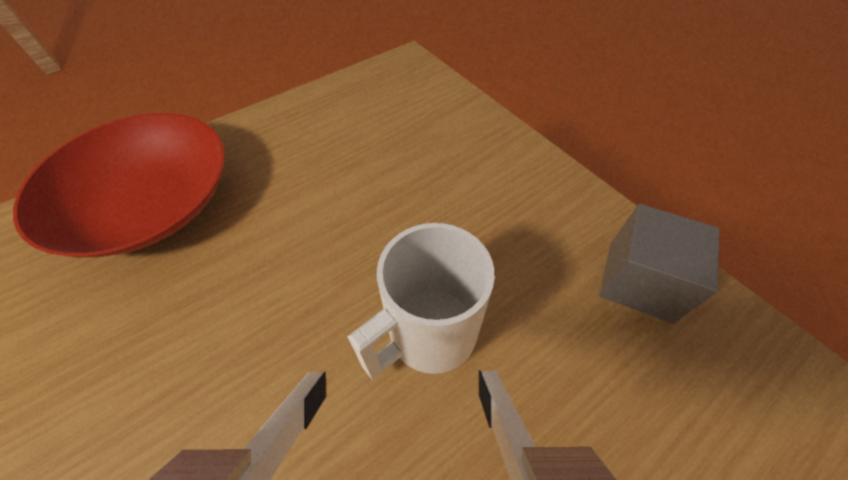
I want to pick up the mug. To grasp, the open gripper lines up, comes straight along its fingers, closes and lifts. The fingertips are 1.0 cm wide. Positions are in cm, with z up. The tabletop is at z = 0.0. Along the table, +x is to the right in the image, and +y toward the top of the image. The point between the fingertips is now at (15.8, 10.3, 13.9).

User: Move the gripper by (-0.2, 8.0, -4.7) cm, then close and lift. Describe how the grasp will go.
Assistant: It's held firmly, and lifts cleanly.

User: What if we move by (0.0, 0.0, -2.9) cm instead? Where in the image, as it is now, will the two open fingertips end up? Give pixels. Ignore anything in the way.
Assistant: (339, 399) and (471, 398)

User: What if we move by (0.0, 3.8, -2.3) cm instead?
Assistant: (346, 318) and (467, 317)

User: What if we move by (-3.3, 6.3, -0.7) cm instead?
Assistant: (283, 260) and (403, 259)

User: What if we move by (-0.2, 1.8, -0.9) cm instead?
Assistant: (331, 347) and (467, 346)

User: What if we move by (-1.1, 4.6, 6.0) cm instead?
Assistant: (276, 203) and (455, 201)

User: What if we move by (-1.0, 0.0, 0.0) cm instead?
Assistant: (300, 384) and (452, 382)

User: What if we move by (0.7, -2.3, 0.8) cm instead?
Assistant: (332, 443) and (505, 442)

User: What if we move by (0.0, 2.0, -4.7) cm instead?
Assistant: (350, 367) and (465, 366)
